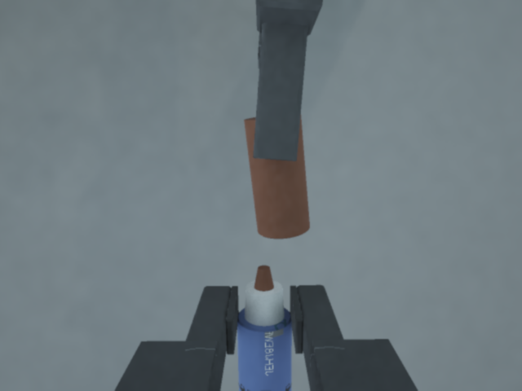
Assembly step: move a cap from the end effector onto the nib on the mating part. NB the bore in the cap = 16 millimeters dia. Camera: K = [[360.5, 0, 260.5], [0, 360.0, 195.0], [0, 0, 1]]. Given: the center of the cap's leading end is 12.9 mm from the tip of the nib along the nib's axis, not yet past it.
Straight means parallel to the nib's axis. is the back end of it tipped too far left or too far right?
left
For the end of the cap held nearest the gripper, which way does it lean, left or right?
left
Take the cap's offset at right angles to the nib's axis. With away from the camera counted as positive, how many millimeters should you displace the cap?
-5 mm
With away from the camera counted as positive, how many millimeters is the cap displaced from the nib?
5 mm
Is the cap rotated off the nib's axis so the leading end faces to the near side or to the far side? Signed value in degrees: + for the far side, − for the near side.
5.1
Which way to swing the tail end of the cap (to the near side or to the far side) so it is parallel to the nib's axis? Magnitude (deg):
5.1° to the far side
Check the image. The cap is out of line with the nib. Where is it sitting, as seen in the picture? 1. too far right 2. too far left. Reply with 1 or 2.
1
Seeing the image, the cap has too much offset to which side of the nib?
The right
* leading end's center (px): [283, 228]
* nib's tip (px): [263, 267]
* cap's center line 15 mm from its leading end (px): [279, 188]
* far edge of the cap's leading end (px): [282, 219]
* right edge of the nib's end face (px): [269, 267]
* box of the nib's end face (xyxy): [257, 265, 269, 269]
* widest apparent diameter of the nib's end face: 12 px
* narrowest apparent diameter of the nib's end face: 5 px
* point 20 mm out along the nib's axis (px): [263, 212]
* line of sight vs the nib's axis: 67.8°
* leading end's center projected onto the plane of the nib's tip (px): [283, 262]
